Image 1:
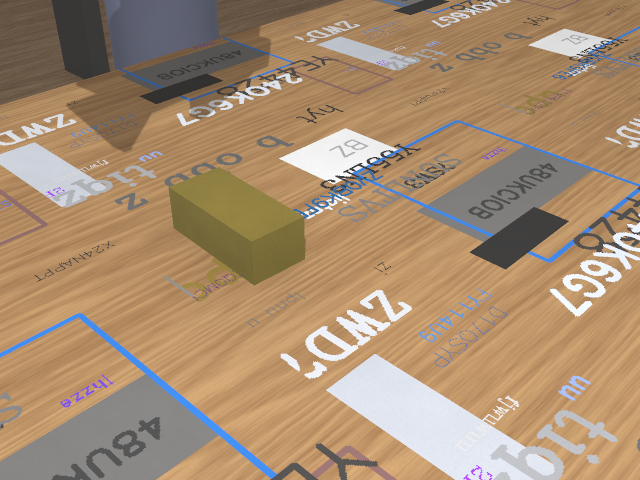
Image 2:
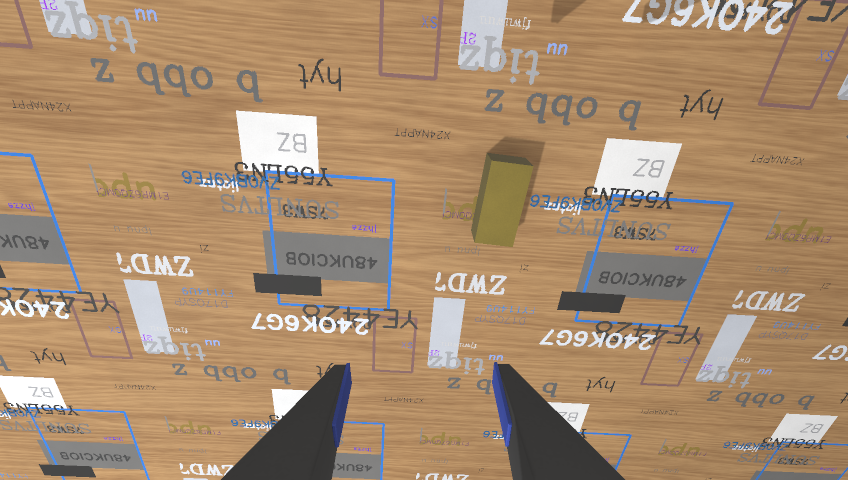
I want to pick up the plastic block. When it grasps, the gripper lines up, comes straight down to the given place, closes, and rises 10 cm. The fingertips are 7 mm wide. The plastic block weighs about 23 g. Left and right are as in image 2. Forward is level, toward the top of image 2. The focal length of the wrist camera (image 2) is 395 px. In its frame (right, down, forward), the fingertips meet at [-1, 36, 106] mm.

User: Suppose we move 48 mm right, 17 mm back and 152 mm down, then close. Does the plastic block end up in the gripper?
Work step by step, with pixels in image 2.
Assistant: Open fingertips: [467, 214] and [527, 214]
Their height above the table: 12 mm
Way in: clear.
The fingers overlap it by 8 mm from their tips.
Width at the pads: 25 mm
Once gripped, the pads press on it about 5° from head-on.
Weight: about 23 g
Center of mass: [499, 200], 9 mm horizontally from the middle of where it's gripped
The pads can hold that.
Answer: Yes

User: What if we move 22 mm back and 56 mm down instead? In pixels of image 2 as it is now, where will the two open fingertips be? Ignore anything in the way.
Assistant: [376, 312] and [467, 311]

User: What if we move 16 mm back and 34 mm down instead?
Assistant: [368, 337] and [473, 336]

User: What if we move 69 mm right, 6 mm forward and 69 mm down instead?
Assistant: [541, 239] and [631, 239]

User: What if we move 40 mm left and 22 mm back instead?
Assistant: [220, 431] and [350, 430]

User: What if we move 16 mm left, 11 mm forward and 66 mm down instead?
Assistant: [335, 232] and [429, 232]

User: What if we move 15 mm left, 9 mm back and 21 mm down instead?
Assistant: [317, 346] and [434, 346]

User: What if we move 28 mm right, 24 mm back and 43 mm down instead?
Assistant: [445, 336] and [541, 335]
